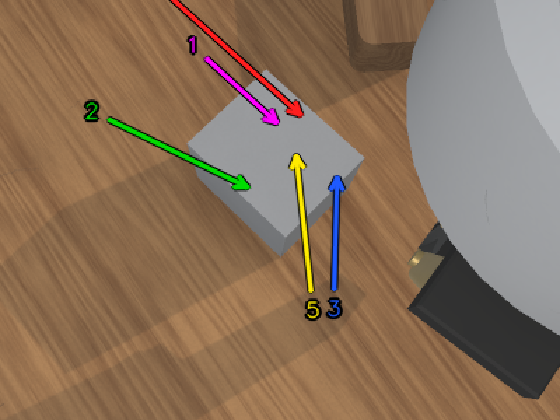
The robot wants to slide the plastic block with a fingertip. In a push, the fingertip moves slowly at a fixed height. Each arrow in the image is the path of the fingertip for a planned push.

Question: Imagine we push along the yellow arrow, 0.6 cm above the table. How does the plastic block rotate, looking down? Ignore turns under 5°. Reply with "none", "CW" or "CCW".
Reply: CCW
